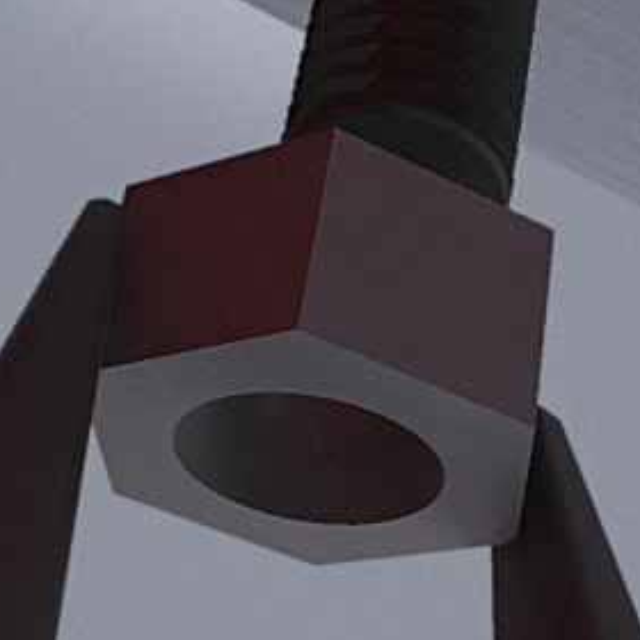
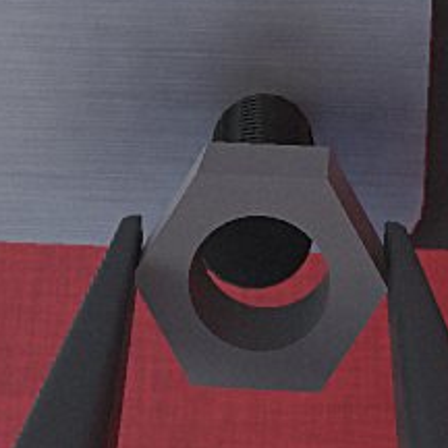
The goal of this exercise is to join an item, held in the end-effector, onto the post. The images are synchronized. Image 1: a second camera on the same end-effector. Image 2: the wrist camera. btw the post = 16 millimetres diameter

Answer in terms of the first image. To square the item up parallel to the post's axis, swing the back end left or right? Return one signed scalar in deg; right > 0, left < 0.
-1
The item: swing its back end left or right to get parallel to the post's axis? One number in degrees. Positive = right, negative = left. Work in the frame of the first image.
-1
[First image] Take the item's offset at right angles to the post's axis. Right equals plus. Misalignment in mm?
-2 mm
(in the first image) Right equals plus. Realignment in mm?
2 mm
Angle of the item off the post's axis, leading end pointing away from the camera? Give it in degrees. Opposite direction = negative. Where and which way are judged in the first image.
-2
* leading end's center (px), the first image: [340, 273]
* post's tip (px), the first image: [391, 189]
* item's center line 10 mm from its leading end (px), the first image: [317, 410]
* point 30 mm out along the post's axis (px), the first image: [314, 607]
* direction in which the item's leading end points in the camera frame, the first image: [0.15, -0.86, 0.49]
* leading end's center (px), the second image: [265, 244]
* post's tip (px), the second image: [253, 233]
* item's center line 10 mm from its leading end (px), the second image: [260, 272]
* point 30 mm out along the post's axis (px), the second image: [242, 329]
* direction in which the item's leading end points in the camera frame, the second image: [0.07, -0.15, 0.99]
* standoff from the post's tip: 7 mm
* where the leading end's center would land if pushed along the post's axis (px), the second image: [267, 224]
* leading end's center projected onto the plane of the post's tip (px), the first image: [358, 187]
